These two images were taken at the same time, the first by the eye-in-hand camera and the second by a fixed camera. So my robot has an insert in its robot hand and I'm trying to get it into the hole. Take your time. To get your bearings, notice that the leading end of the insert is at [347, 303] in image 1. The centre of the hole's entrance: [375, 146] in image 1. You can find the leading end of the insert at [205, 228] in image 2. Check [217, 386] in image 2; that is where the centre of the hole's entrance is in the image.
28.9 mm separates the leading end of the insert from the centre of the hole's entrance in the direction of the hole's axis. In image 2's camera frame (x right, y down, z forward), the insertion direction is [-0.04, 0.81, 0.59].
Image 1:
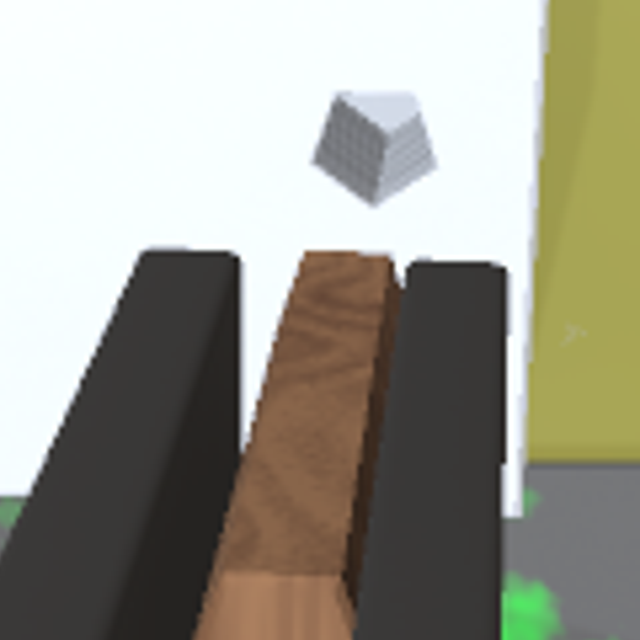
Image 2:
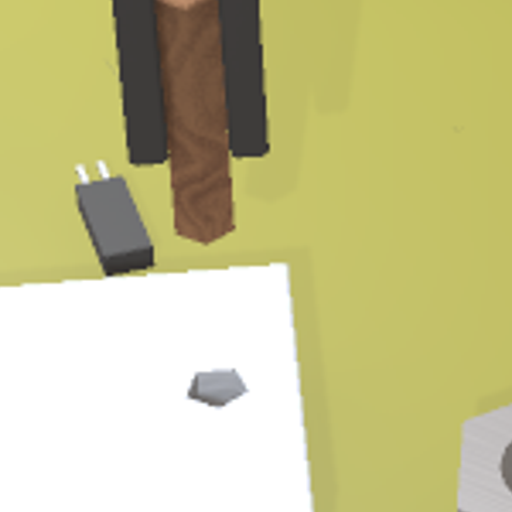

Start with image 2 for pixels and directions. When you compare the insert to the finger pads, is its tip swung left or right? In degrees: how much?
0°
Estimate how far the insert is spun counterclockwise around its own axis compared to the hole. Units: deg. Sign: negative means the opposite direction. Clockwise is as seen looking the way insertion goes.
0
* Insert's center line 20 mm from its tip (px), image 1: [318, 451]
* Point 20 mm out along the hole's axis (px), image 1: [354, 245]
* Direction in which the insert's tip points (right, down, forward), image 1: [0.00, -0.37, 0.93]
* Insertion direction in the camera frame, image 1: [0.01, -0.37, 0.93]
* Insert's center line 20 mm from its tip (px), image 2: [195, 110]
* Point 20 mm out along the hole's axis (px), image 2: [207, 278]
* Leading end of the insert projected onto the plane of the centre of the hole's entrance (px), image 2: [218, 388]
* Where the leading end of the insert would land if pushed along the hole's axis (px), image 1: [377, 150]
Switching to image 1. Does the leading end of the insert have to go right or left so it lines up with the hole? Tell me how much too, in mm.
Left, 0.2 mm
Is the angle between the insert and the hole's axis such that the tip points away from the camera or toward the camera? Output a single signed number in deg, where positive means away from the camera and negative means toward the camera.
0
